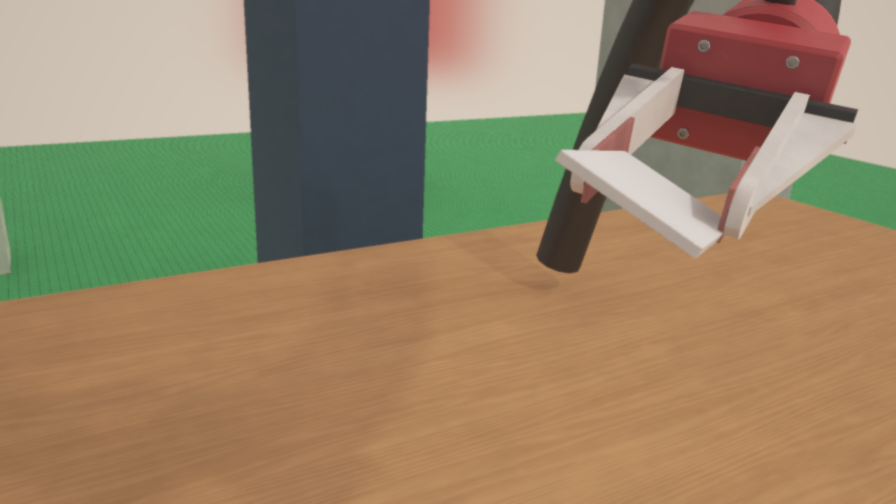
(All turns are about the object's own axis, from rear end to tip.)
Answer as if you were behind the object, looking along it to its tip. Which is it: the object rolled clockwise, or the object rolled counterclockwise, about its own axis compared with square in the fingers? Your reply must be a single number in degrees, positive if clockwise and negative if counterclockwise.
-19
